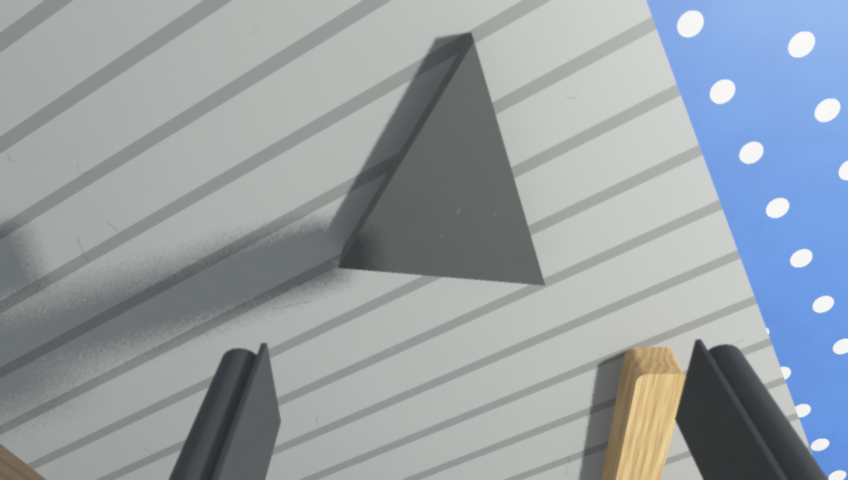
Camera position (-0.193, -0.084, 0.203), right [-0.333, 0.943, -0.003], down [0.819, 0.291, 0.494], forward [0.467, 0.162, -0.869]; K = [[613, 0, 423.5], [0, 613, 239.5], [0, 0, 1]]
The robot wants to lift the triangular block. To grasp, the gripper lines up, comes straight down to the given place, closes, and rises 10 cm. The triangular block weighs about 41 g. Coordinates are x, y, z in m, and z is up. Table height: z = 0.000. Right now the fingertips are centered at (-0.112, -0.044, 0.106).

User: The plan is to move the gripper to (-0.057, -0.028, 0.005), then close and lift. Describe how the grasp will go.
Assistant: The fingers miss it, and close on air.

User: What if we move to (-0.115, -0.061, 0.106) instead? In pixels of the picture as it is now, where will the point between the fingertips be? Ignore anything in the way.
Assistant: (405, 352)

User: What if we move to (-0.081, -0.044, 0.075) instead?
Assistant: (427, 385)

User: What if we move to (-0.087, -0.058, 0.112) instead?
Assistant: (374, 465)

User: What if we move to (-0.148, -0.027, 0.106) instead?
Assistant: (630, 270)
